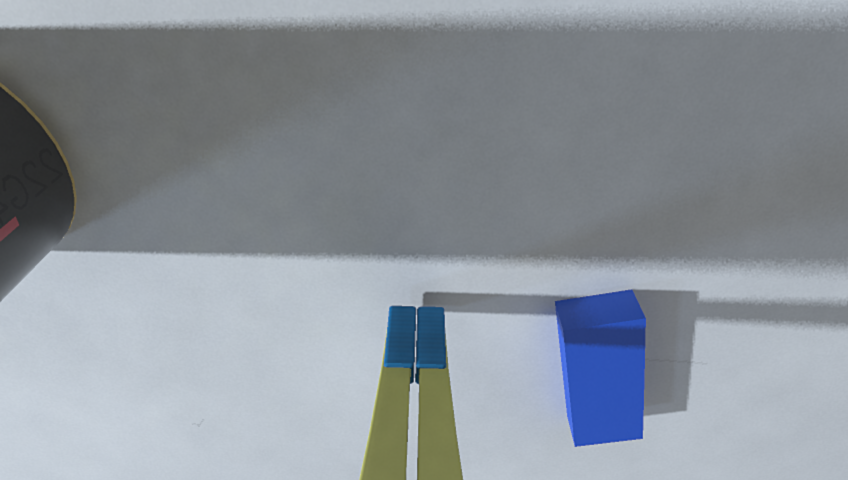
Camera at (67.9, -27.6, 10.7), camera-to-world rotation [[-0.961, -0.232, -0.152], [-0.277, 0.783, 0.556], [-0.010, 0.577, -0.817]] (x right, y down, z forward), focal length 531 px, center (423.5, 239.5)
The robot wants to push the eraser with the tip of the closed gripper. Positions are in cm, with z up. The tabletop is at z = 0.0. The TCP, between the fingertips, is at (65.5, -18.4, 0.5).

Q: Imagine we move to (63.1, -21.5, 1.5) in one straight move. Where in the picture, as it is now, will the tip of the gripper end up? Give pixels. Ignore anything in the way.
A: (560, 268)

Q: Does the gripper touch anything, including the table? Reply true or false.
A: false

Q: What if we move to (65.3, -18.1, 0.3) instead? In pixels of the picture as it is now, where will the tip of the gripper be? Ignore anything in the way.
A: (422, 318)
